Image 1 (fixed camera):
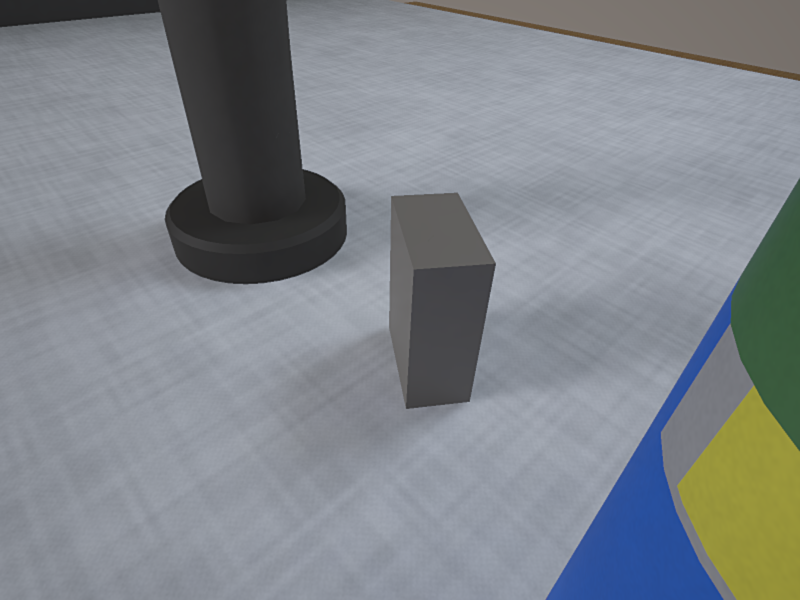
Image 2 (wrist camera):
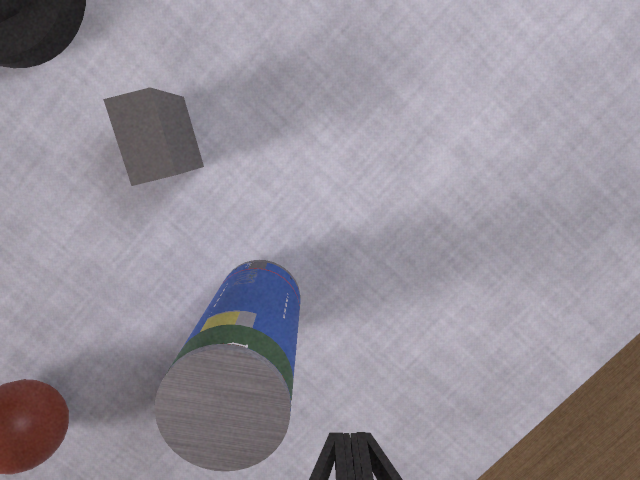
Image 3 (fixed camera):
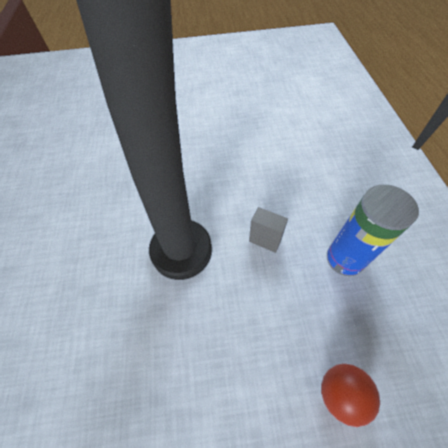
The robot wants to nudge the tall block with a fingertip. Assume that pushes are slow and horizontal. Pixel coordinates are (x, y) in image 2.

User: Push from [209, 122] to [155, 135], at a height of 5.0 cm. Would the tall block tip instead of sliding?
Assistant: Yes.
